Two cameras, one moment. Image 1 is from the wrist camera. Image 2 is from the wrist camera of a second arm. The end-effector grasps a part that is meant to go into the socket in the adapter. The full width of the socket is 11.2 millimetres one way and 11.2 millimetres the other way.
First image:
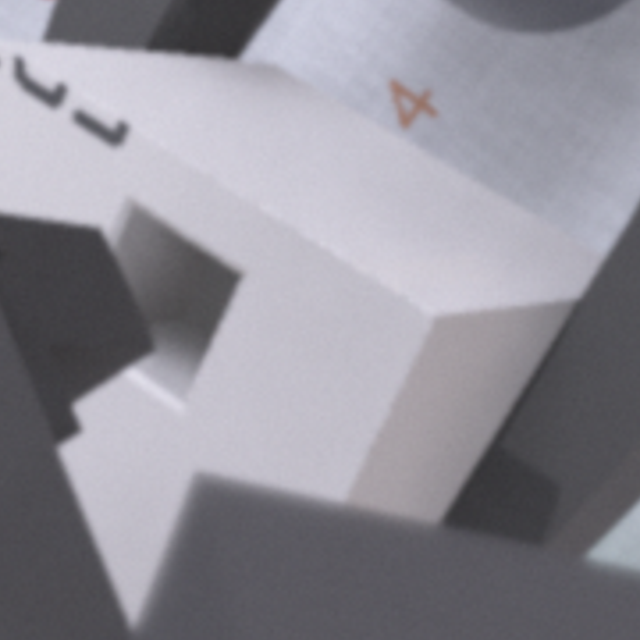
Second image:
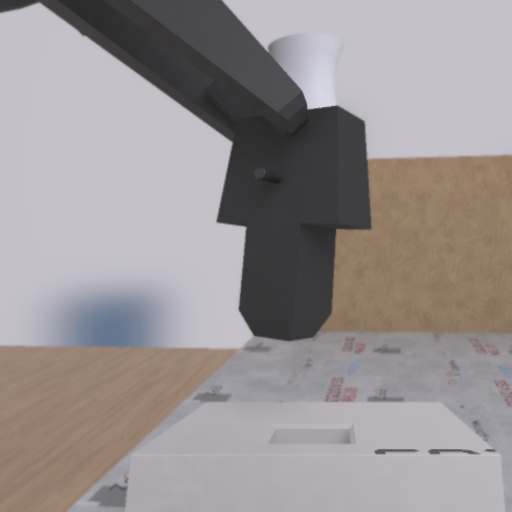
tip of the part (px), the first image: (104, 325)
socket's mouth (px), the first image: (154, 303)
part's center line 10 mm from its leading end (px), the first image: (20, 318)
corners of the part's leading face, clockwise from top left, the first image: (56, 308), (120, 264), (154, 342), (88, 386)
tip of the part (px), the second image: (284, 336)
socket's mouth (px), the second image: (310, 432)
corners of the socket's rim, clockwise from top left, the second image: (275, 424), (349, 424), (351, 442), (265, 442)
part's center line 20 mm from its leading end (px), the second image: (294, 200)
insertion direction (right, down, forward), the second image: [0.00, 0.96, -0.28]
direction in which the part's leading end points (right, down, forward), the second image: [-0.05, 0.98, -0.20]
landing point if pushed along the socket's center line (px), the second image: (281, 434)
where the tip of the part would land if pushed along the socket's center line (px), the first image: (200, 316)
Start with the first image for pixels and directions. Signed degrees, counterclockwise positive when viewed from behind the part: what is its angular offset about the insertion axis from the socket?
-31
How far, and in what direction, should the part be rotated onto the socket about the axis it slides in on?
31 degrees counterclockwise
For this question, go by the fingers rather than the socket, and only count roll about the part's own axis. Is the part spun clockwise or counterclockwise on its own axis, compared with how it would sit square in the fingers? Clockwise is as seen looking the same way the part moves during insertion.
clockwise
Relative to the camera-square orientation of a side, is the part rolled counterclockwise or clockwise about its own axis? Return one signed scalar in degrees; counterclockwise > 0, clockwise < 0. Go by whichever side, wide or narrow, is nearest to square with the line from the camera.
33
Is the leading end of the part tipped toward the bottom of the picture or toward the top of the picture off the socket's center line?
down
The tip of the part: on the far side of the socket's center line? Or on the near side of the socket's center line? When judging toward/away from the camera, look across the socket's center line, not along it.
near side
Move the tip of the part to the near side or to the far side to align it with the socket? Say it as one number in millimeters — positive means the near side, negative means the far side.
-4
